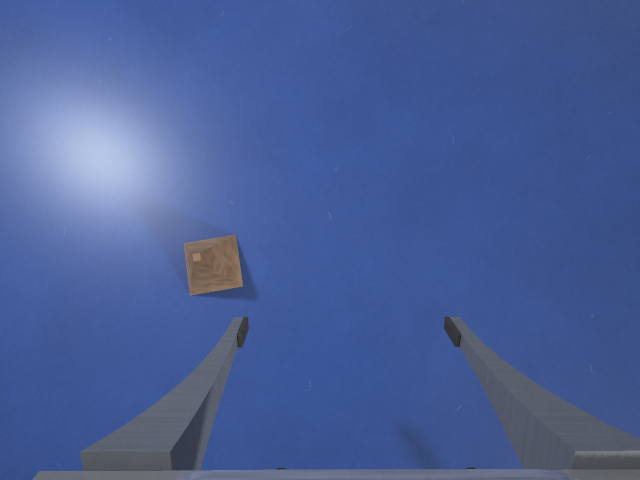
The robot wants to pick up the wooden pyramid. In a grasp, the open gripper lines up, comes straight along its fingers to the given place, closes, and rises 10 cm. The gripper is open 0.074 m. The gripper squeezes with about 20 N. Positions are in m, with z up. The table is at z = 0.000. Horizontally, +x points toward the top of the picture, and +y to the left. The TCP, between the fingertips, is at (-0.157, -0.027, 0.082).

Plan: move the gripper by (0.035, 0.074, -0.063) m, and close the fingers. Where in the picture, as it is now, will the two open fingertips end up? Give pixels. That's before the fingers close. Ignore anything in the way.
(134, 255) and (270, 255)

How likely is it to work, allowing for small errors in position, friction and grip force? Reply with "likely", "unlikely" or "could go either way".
likely
